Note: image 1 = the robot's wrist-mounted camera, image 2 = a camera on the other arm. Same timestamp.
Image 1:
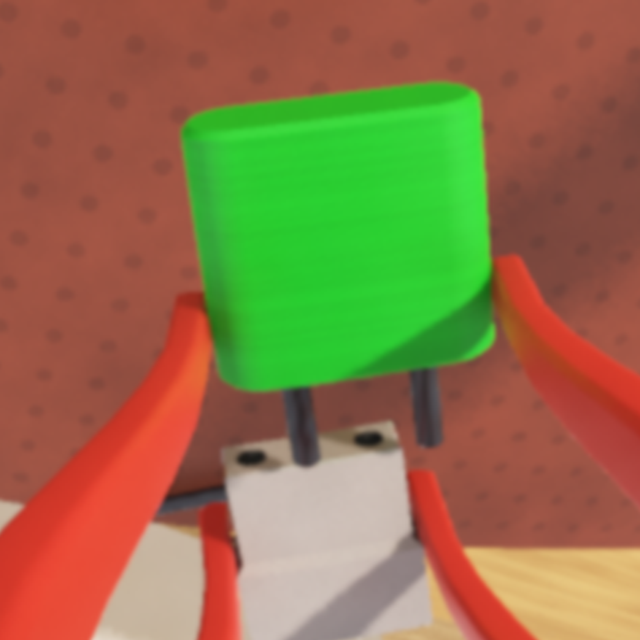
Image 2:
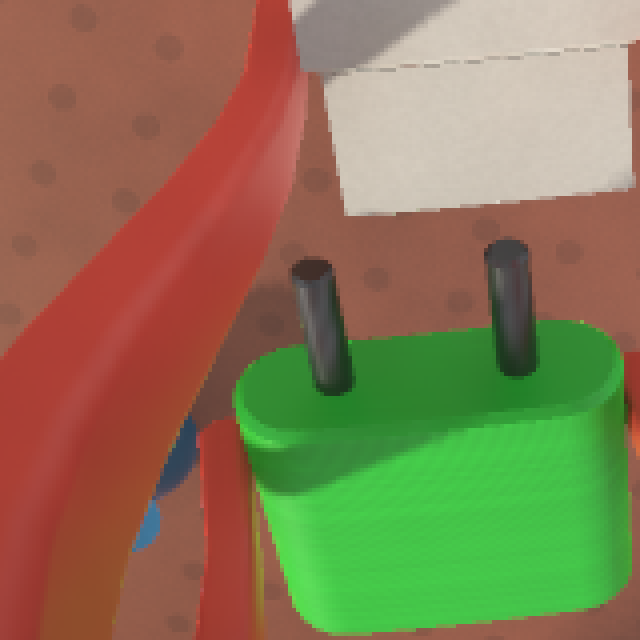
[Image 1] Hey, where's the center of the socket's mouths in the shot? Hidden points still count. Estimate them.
(310, 448)

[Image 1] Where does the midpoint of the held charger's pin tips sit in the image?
(369, 452)

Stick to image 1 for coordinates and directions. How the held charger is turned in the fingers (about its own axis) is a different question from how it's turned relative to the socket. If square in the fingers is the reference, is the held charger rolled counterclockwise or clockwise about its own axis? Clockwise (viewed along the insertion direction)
Counterclockwise

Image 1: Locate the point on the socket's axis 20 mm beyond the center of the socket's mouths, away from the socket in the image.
(293, 340)

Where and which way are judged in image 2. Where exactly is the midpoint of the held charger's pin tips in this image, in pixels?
(408, 260)

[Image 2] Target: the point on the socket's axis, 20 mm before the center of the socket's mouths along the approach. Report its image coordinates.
(503, 314)

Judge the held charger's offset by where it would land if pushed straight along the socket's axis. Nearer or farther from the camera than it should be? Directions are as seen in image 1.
nearer

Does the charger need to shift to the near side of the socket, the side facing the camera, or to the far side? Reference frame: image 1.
far

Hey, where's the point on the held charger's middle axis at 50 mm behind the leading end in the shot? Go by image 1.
(333, 143)

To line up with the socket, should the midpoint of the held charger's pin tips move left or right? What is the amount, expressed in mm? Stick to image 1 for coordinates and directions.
Left, 9 mm

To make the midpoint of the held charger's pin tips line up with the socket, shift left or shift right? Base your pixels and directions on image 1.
Left

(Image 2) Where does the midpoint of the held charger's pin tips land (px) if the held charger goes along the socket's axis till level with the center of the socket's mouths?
(405, 240)

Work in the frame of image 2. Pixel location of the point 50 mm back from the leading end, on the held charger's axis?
(457, 556)

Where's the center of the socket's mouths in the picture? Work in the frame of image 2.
(487, 176)

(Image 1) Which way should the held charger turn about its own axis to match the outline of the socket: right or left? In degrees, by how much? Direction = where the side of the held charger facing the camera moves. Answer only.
Right, 1.2 deg

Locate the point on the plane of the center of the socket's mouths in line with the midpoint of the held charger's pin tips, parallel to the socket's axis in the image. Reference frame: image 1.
(371, 467)
